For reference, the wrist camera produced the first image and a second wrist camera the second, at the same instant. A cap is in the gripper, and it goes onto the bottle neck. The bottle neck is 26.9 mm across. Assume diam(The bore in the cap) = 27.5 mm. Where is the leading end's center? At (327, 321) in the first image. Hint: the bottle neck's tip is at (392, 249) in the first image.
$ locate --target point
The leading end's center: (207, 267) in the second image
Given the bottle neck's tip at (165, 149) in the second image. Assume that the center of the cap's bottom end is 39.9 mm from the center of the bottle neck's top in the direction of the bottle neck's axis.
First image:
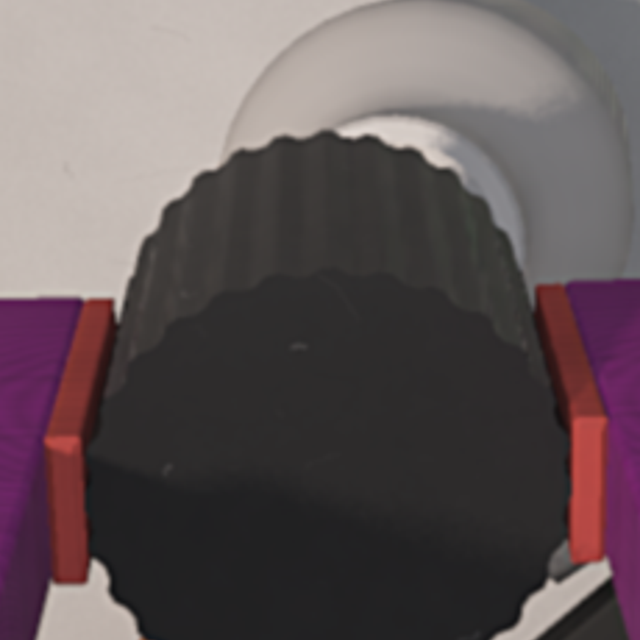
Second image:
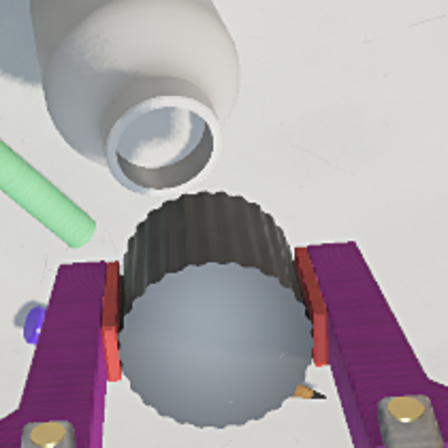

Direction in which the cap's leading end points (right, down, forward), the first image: [-0.08, -0.25, 0.96]
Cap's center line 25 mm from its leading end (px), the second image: (215, 340)
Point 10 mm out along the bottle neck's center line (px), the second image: (174, 174)
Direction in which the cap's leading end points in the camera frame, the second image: [0.00, -0.39, 0.92]
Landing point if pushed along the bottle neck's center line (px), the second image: (167, 152)
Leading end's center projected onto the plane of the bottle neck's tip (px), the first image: (388, 240)

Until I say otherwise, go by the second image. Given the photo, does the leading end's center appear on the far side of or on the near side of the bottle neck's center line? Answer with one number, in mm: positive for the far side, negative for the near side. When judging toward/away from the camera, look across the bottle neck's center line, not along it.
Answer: 1

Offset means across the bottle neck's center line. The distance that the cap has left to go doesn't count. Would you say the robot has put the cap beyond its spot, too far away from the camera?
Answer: Yes

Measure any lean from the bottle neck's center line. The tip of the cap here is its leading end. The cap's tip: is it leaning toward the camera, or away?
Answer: away

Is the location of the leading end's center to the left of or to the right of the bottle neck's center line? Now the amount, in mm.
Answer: 0 mm

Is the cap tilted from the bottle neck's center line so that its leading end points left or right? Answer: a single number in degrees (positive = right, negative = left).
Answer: 6

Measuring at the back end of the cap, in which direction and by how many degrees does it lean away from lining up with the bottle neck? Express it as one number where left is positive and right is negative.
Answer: +6°
